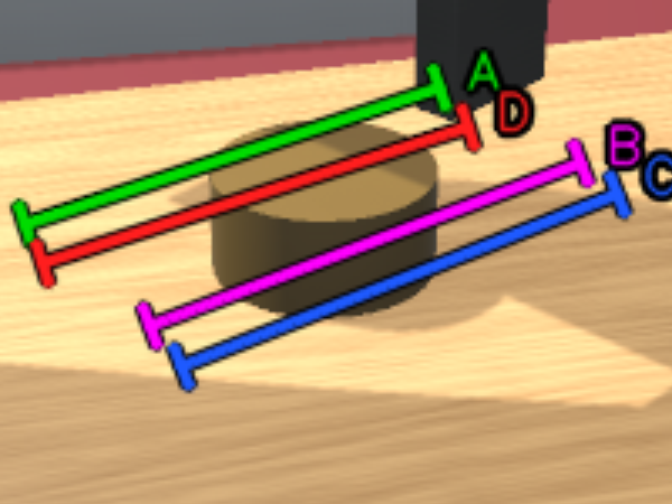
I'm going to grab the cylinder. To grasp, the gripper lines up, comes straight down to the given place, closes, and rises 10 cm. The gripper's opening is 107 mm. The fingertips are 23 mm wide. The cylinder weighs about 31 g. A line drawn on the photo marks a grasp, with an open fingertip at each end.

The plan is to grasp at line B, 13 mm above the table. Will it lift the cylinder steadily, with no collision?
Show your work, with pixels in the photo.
Open fingertips: [150, 326] and [580, 163]
Way in: clear.
The fingers overlap it by 8 mm from their tips.
Width at the pads: 43 mm
Once gripped, the pads press on it about 20° from head-on.
Weight: about 31 g
Center of mass: [323, 215], 15 mm horizontally from the middle of where it's gripped
The pads can hold that.
Answer: Yes
